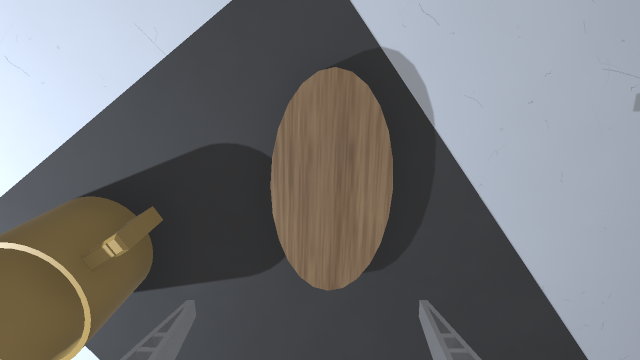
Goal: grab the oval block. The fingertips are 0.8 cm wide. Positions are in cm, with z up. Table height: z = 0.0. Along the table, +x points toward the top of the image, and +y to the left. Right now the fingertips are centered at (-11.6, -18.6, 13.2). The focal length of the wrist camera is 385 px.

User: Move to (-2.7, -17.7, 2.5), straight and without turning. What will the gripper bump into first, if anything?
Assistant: Nothing
